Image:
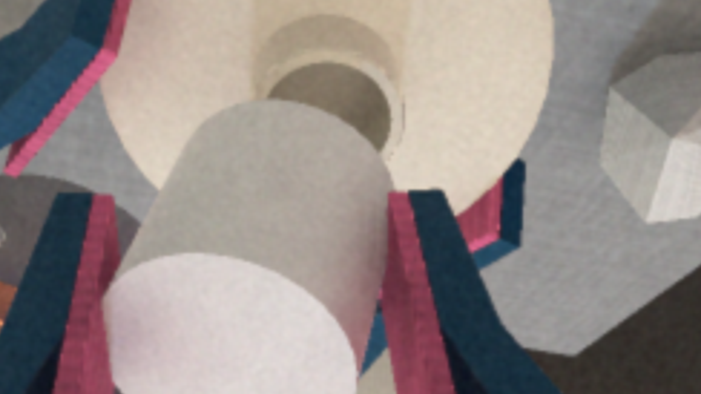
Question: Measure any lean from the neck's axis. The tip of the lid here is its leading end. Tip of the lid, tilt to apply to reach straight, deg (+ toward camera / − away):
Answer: -4°
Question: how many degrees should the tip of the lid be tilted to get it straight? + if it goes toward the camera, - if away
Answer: -4°
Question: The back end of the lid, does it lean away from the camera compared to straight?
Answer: Yes
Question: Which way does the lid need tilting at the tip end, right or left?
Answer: Left
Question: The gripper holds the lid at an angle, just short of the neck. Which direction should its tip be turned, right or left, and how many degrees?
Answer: Left, 12 degrees
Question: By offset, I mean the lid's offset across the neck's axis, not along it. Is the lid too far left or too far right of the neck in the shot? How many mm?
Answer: Left, 5.1 mm
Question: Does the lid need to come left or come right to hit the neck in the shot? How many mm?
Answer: Right, 5.1 mm
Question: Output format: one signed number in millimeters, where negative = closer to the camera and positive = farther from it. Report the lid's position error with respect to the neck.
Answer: 2.4
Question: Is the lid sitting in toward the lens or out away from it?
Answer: out
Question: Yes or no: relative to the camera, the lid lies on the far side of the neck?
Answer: Yes
